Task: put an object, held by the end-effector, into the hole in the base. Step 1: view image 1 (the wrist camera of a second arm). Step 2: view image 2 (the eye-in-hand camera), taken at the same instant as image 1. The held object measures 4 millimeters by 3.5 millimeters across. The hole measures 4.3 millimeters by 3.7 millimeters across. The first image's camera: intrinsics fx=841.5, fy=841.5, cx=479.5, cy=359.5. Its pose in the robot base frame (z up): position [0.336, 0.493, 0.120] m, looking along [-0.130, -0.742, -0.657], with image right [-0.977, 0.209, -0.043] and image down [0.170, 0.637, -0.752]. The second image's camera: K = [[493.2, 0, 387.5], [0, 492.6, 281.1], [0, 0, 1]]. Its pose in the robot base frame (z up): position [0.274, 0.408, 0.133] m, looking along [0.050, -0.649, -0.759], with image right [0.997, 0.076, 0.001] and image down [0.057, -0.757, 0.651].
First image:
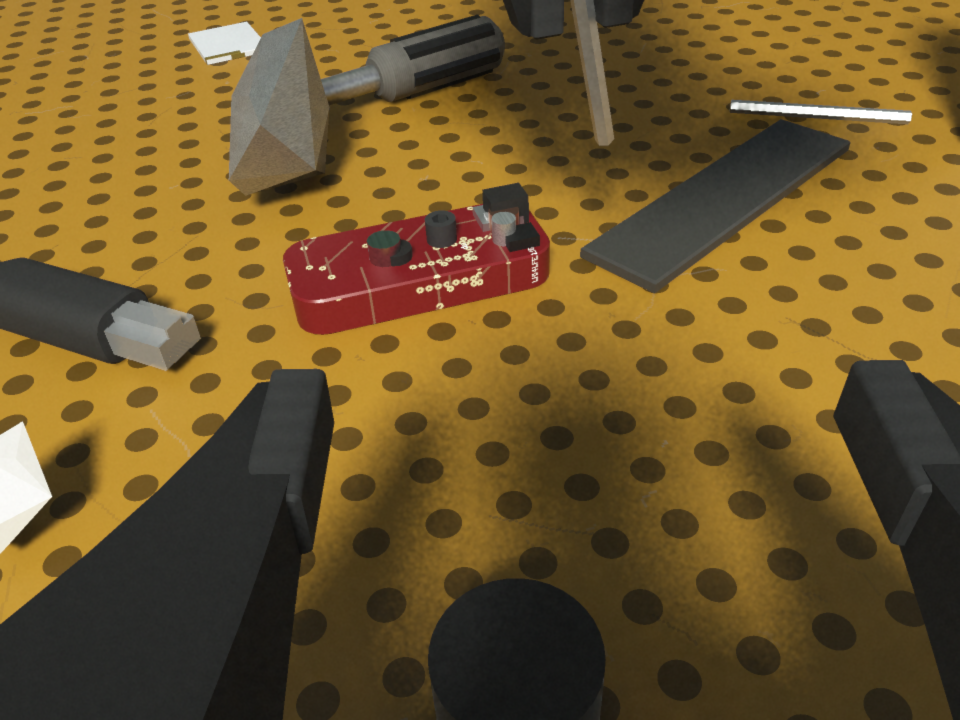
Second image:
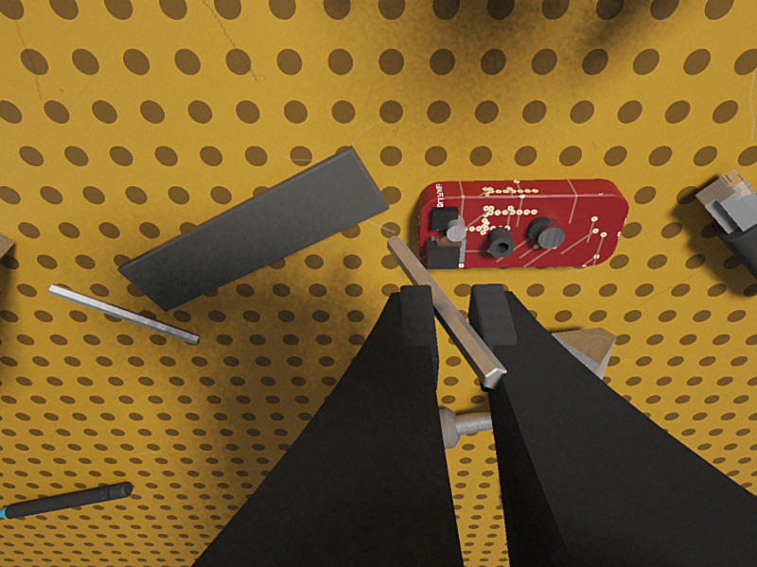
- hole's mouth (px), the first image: [440, 218]
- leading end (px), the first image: [604, 140]
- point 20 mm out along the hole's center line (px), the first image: [433, 139]
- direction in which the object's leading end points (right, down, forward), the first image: [0.24, 0.51, 0.82]
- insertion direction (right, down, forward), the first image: [0.04, 0.75, 0.66]
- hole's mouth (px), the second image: [502, 247]
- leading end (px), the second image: [393, 242]
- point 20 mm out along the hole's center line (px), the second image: [515, 292]
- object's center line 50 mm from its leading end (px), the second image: [487, 367]
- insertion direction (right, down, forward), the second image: [0.00, -0.65, 0.76]
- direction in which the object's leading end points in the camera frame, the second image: [-0.27, -0.45, 0.85]
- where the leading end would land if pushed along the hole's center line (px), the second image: [392, 194]
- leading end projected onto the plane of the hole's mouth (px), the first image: [599, 232]
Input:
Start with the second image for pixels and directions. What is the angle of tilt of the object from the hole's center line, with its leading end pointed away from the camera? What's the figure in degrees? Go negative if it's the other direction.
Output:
9
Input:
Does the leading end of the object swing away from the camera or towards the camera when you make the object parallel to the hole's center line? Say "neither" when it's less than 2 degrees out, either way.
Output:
towards
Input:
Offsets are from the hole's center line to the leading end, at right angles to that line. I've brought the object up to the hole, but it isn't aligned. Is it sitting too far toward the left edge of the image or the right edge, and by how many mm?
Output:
The left edge, 28 mm
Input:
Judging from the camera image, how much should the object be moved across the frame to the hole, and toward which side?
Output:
28 mm toward the right
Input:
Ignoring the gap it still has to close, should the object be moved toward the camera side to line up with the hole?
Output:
No
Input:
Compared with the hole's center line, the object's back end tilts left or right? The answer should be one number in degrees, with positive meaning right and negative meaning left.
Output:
18
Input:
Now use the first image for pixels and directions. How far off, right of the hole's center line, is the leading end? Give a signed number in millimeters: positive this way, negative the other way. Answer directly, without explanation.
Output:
37
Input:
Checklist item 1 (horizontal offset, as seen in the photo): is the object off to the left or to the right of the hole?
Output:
Right
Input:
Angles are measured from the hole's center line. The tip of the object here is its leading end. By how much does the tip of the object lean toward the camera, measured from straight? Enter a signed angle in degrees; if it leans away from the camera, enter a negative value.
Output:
-17°
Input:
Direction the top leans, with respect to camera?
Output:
Toward the camera.
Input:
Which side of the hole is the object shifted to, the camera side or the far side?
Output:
The camera side, 7 mm.
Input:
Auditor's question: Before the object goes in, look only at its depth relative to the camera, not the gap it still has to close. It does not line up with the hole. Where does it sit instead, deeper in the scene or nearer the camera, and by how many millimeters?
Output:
Nearer the camera, 7 mm
